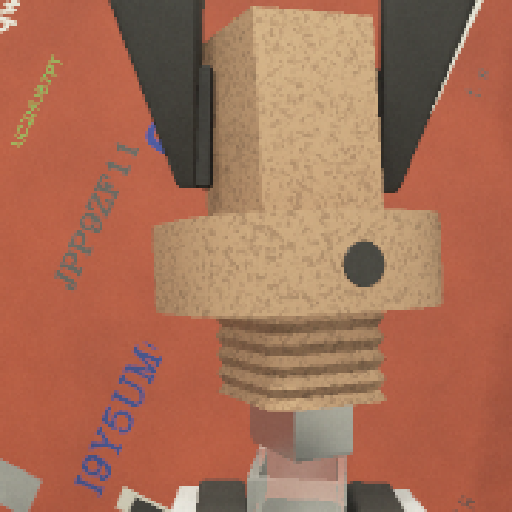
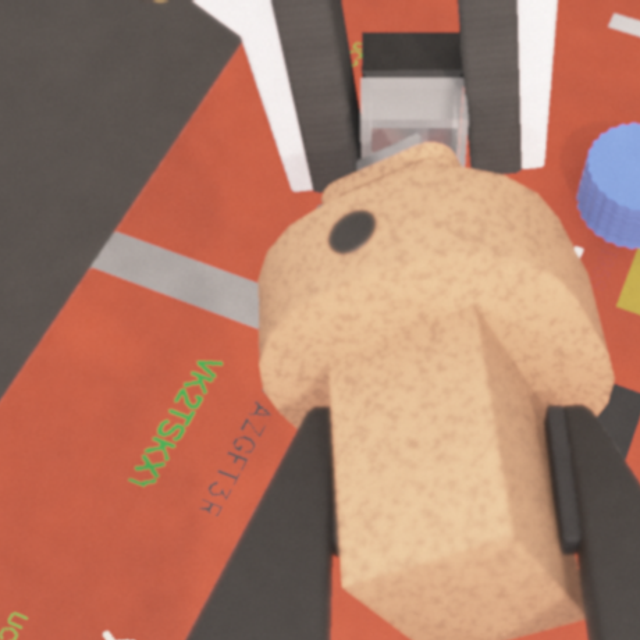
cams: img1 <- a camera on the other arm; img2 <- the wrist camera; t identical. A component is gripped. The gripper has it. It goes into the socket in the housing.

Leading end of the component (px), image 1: (300, 448)
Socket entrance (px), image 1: (300, 460)
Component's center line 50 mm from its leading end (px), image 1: (287, 146)
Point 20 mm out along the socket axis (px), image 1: (305, 344)
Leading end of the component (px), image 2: (414, 186)
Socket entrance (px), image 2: (412, 184)
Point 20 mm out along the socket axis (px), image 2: (416, 276)
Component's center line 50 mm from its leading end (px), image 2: (451, 460)
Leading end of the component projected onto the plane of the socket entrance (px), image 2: (414, 174)
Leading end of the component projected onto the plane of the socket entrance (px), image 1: (299, 463)
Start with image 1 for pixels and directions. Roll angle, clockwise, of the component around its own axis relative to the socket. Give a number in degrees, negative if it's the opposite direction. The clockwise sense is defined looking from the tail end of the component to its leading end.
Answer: -27.0
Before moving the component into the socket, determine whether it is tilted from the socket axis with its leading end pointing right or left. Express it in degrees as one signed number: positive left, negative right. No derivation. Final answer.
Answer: -4.0
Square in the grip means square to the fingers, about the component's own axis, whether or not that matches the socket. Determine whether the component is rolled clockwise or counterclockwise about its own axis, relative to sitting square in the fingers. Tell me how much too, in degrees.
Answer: Counterclockwise, 26.9°
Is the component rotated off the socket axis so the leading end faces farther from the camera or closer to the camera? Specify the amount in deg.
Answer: Closer, 2.0°
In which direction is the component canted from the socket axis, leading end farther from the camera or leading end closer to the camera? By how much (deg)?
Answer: Closer, 2.0°
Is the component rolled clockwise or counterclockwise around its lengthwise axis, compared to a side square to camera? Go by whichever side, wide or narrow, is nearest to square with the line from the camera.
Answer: Counterclockwise
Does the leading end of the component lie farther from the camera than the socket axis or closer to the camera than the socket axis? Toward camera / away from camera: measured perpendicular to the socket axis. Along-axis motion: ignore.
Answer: Closer
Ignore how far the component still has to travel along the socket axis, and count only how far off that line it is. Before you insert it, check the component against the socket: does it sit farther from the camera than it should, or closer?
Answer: Closer
